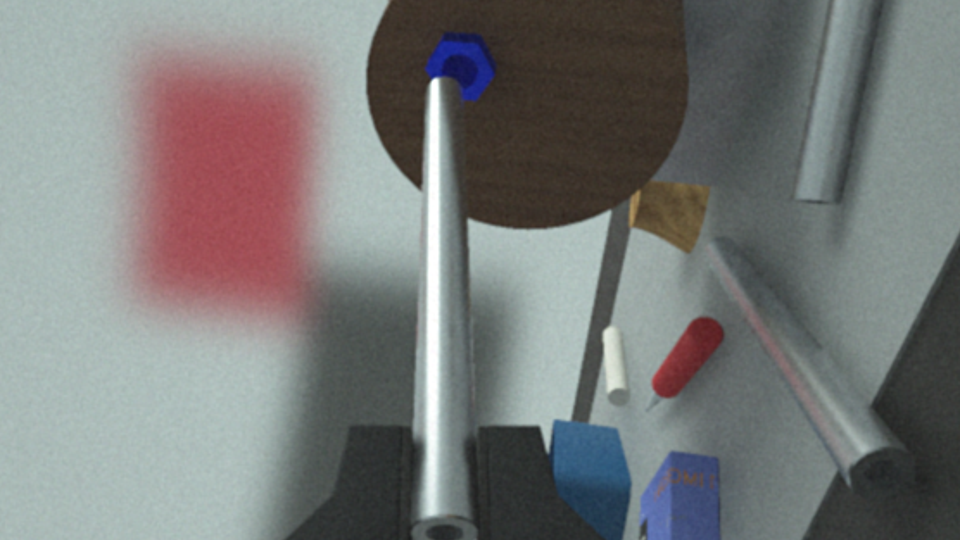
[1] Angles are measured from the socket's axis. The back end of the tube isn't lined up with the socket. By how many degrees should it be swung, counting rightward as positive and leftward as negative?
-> -9°
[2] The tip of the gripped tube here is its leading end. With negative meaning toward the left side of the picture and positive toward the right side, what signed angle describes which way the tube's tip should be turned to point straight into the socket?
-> +9°
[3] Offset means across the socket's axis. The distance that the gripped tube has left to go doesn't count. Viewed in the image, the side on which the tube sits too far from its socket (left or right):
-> Left
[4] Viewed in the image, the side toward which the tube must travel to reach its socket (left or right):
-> Right
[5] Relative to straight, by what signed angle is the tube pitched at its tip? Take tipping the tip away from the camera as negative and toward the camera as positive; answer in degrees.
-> -7°
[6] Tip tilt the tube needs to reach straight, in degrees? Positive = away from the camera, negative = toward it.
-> -7°
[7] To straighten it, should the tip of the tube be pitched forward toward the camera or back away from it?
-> The tip should be pitched forward toward the camera.
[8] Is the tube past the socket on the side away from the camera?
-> No
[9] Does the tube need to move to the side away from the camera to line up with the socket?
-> Yes
